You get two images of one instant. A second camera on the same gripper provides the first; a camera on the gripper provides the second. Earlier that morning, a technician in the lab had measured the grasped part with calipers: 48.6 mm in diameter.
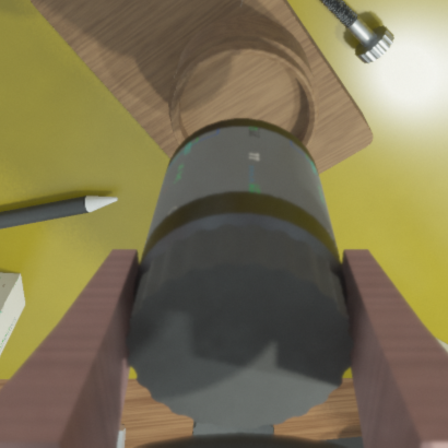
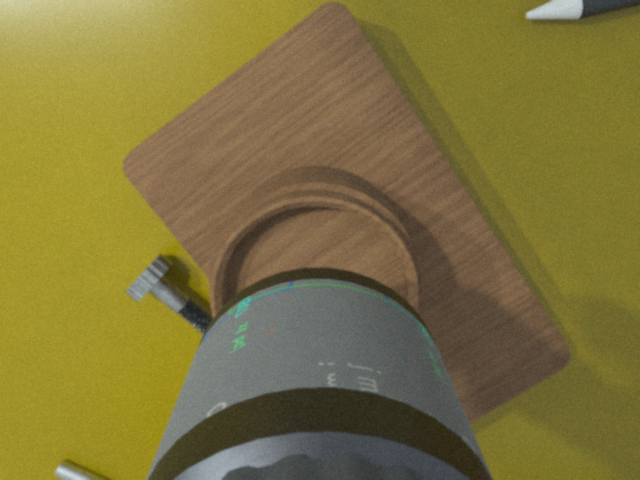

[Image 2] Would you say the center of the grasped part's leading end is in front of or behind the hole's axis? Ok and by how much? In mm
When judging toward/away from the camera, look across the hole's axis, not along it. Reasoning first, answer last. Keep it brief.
Image 2: leading end at (317, 376), hole at (314, 299)
Image 1: leading end at (242, 185), hole at (244, 119)
Let g be the gap along the axis, d the offset away from image 2's camera, and s the offset to the right in image 2
s ≈ 0.9 mm
In image 2 it looks 15.4 mm out along the axis: 0.37 g + 0.93 d - 0.01 s = 15.4
In image 1 it looks 20.9 mm out along the axis: 0.44 g - 0.9 d - 0.03 s = 20.9
Solving: g = 44.9 mm, d = -1.3 mm
Answer: In front, 1.3 mm
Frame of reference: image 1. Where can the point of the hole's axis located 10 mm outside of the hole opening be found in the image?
(244, 131)
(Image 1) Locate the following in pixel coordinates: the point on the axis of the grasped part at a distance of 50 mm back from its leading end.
(240, 300)
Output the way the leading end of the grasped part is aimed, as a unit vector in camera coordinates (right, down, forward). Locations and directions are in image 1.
[0.01, -0.41, 0.91]
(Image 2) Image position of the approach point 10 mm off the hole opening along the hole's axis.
(314, 314)
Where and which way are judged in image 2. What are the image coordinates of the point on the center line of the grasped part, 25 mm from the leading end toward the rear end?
(318, 460)
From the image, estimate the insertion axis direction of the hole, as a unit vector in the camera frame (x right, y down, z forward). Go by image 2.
[0.00, -0.27, 0.96]
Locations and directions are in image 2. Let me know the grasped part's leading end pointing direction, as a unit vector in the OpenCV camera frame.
[-0.01, -0.31, 0.95]
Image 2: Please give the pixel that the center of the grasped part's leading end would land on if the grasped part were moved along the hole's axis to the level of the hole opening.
(318, 295)
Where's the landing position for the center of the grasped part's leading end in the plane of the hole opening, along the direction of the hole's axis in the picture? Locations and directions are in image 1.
(241, 122)
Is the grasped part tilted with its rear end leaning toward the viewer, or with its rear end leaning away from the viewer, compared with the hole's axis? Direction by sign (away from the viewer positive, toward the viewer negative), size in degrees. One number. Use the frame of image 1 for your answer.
-2
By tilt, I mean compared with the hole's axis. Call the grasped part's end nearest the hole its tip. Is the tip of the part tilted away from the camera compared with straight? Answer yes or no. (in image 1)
yes
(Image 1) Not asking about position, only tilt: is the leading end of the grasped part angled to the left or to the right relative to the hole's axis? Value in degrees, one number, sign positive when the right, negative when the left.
1
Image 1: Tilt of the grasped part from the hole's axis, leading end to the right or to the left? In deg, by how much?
Right, 1°
